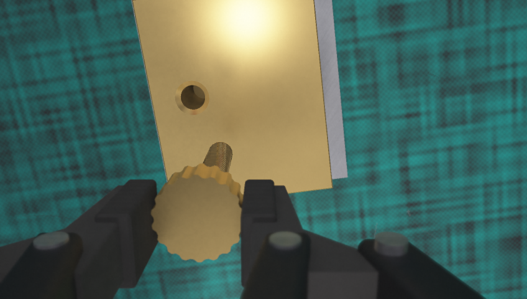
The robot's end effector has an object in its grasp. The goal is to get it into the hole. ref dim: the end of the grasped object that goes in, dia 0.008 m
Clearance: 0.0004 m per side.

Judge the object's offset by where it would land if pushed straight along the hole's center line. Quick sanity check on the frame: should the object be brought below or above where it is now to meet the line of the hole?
Above
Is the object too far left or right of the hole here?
right
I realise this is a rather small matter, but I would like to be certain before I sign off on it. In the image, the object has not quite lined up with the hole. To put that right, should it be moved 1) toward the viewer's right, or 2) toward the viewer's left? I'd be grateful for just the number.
2
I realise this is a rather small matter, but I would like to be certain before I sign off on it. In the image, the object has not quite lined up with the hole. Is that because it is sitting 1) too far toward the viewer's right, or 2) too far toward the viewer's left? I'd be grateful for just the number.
1
